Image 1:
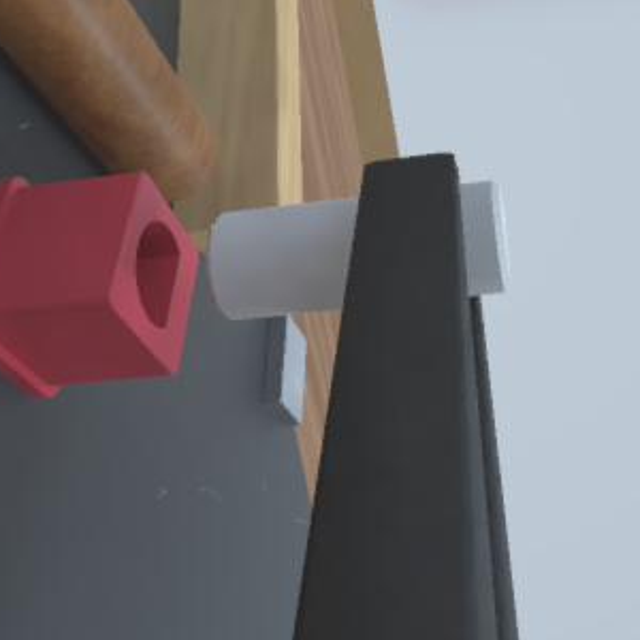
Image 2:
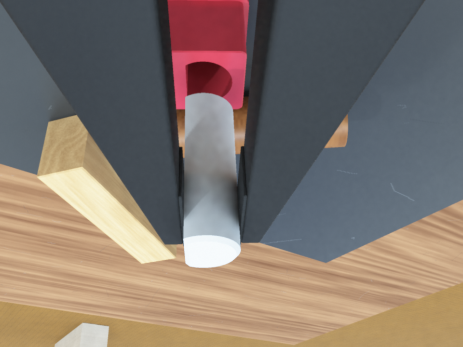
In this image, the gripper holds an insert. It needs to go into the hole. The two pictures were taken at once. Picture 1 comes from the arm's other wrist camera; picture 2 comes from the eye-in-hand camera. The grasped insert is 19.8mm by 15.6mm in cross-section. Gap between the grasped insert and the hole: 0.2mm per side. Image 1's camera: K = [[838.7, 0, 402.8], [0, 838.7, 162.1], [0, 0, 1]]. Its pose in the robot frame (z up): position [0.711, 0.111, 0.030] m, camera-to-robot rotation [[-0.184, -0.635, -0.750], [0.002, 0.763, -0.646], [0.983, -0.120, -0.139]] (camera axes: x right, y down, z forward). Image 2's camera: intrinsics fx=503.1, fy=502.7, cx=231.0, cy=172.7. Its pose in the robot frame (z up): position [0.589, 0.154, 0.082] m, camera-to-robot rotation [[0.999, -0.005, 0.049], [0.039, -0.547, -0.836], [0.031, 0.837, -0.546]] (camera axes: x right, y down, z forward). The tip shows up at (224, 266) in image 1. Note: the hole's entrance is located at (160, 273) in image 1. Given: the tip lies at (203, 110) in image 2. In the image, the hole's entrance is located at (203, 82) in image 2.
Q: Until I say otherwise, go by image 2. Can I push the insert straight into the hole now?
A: Yes. It's lined up and straight, so guide it straight in.
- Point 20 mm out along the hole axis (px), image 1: (263, 262)
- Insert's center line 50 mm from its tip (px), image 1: (493, 236)
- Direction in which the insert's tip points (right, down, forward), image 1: [-0.98, 0.12, 0.15]
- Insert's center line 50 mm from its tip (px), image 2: (205, 248)
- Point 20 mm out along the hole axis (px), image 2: (203, 128)
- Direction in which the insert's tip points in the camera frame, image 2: [-0.04, -0.84, 0.55]
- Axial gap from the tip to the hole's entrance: 13 mm
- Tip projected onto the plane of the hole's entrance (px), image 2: (203, 82)
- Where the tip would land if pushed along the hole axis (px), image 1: (160, 273)
